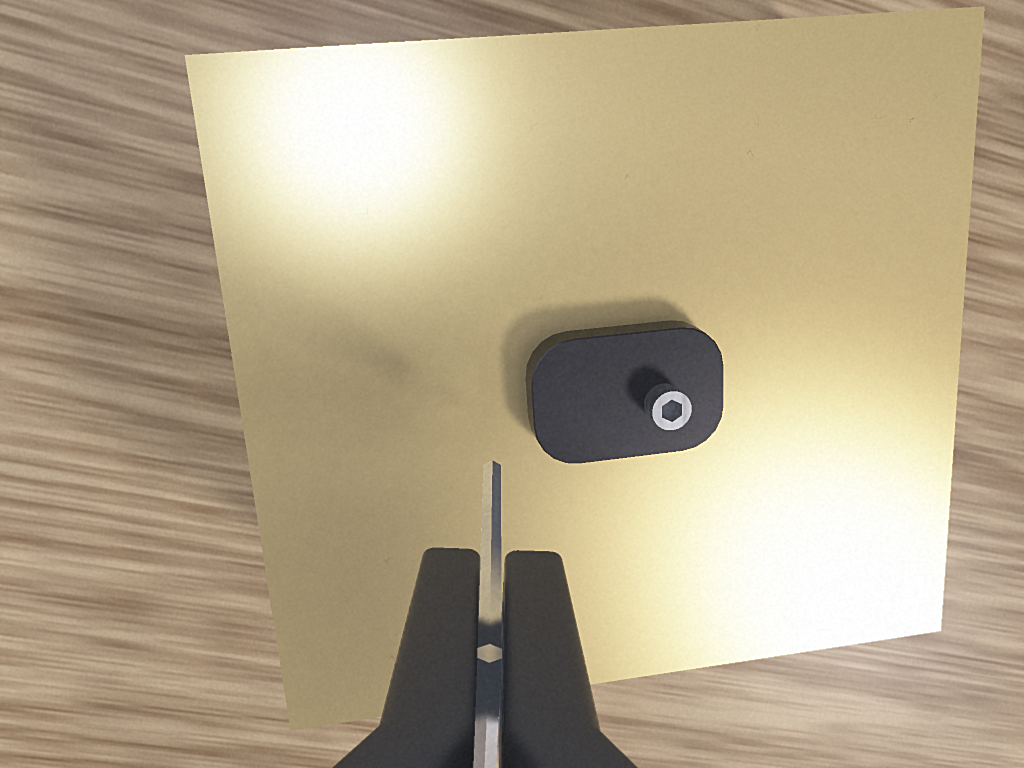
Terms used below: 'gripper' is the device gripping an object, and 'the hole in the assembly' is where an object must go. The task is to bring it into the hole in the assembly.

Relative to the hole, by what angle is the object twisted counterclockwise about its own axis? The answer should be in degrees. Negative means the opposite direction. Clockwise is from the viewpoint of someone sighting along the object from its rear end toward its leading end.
-6

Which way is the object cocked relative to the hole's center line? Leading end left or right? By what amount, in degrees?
Right, 8°

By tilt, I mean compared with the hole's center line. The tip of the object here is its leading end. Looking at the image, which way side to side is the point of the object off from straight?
Right

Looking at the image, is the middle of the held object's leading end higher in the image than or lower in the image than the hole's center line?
Lower

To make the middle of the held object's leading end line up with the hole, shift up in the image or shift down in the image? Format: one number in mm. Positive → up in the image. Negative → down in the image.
6.2

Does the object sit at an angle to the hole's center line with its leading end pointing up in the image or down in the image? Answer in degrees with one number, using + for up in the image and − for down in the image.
7

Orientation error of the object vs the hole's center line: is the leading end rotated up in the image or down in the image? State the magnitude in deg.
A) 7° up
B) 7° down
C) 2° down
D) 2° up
A

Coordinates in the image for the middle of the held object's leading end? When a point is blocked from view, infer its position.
[492, 468]

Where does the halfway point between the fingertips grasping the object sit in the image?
[489, 615]

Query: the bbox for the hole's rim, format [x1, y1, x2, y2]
[661, 400, 682, 421]

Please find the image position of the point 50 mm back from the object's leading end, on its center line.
[488, 673]

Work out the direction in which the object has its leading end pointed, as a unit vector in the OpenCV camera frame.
[-0.01, -0.39, 0.92]

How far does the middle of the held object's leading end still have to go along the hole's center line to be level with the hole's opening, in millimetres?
6.6 mm

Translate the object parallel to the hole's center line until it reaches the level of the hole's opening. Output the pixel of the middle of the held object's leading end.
[486, 454]

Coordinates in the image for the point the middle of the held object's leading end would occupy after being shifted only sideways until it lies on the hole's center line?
[684, 422]
